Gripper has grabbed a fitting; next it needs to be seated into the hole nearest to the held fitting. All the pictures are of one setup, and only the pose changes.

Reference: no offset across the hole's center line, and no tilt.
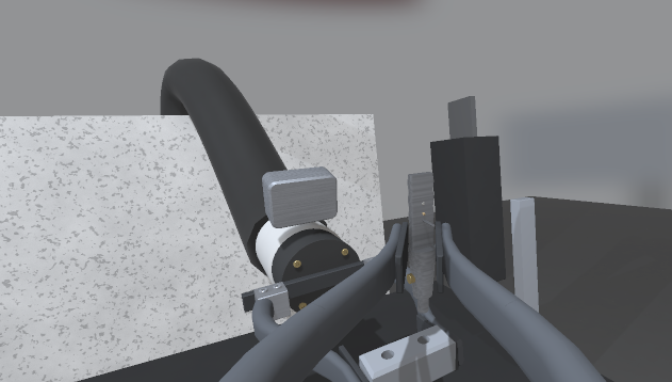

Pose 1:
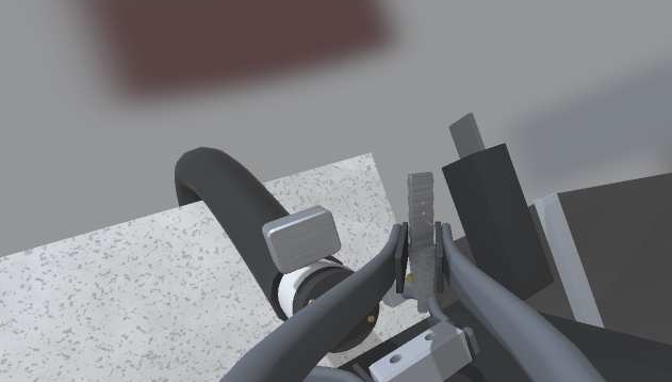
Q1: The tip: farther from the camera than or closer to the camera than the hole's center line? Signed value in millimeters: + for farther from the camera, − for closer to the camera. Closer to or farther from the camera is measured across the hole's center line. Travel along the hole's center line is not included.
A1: +2
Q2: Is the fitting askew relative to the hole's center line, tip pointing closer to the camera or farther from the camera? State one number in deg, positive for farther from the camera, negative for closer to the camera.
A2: +8
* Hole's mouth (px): (430, 336)
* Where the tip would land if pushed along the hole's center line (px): (430, 333)

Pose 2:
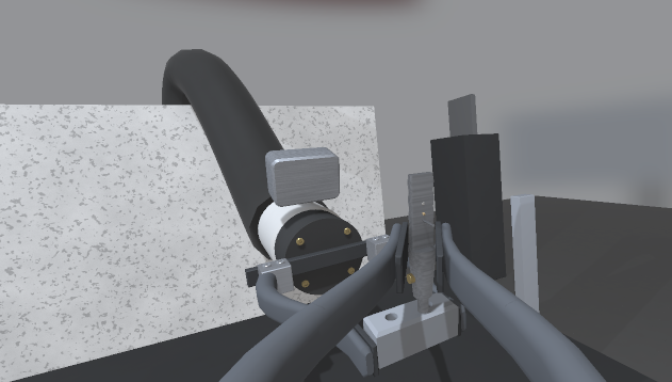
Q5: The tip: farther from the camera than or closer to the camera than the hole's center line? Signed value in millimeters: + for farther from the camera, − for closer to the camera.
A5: -5
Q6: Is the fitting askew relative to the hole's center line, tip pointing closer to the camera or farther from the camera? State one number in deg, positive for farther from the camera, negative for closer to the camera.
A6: 0
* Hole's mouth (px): (426, 304)
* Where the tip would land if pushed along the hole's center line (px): (423, 311)

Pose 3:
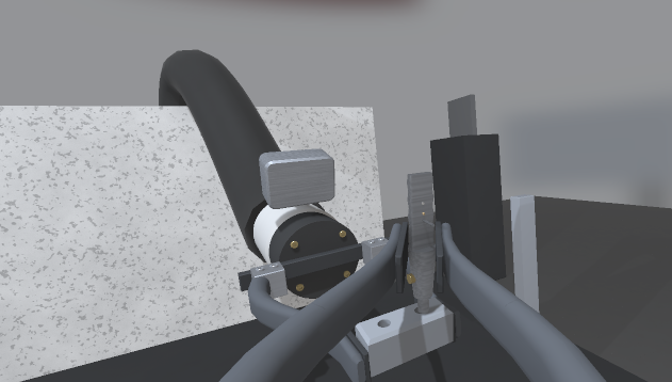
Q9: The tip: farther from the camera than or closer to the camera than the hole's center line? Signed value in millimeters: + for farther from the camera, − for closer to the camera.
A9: -2
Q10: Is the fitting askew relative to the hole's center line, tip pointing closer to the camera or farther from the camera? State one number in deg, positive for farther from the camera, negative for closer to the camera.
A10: 0
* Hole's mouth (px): (420, 310)
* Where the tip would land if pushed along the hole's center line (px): (423, 312)

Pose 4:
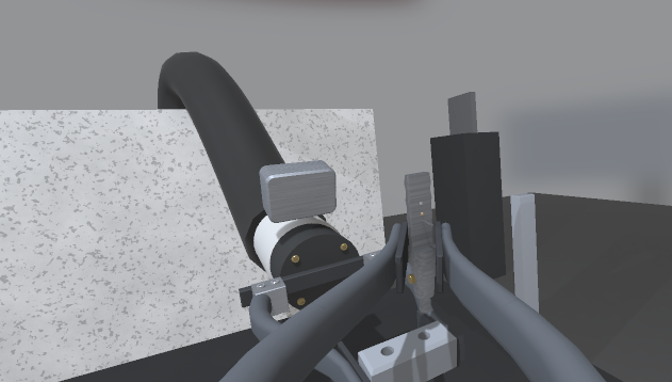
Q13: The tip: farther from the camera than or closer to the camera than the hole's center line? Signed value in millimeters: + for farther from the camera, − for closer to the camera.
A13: +3
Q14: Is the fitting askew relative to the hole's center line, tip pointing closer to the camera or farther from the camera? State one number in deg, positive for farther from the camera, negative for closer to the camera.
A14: -1
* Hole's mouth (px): (424, 335)
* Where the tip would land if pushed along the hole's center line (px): (425, 331)

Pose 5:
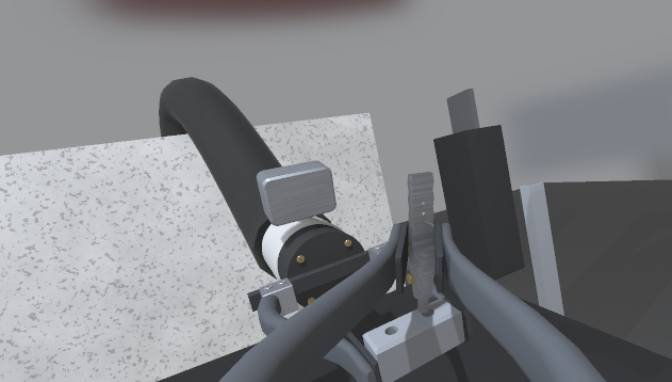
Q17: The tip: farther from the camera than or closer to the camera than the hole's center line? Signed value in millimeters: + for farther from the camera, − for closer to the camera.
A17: +2
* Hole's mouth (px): (428, 312)
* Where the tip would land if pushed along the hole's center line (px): (423, 311)
